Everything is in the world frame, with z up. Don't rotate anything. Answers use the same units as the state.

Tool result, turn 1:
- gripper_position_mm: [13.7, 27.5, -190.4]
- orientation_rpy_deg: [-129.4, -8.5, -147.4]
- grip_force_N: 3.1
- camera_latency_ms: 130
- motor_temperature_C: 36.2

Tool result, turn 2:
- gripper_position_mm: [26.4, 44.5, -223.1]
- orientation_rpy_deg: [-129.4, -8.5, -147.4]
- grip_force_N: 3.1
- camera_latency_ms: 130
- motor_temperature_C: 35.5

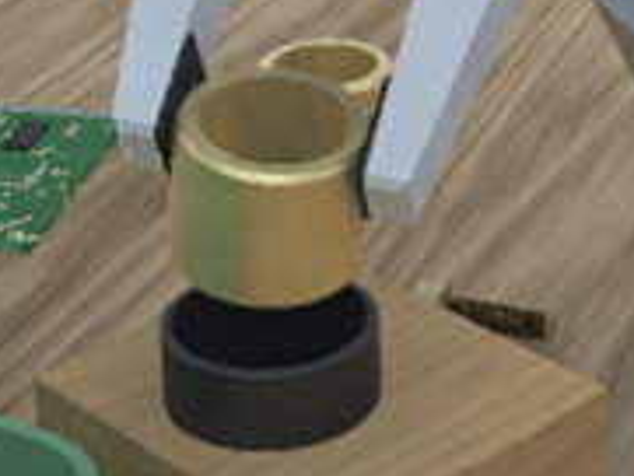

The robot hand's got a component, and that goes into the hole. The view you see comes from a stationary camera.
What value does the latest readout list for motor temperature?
35.5 C

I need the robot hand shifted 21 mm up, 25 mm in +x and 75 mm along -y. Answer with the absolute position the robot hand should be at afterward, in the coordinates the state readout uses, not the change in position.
[51.4, -30.5, -202.1]

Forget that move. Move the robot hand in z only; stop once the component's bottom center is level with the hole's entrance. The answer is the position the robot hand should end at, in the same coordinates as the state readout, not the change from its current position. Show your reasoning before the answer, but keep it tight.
Now at [26.4, 44.5, -223.1]
Move by [0.0, 0.0, -10.9]
x: 26.4 + 0.0 = 26.4
y: 44.5 + 0.0 = 44.5
z: -223.1 - 10.9 = -234.0
Answer: [26.4, 44.5, -234.0]

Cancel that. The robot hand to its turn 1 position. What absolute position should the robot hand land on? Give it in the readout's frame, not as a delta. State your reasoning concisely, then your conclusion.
Now at [26.4, 44.5, -223.1]
Move by [-12.7, -17.0, 32.7]
x: 26.4 - 12.7 = 13.7
y: 44.5 - 17.0 = 27.5
z: -223.1 + 32.7 = -190.4
Answer: [13.7, 27.5, -190.4]
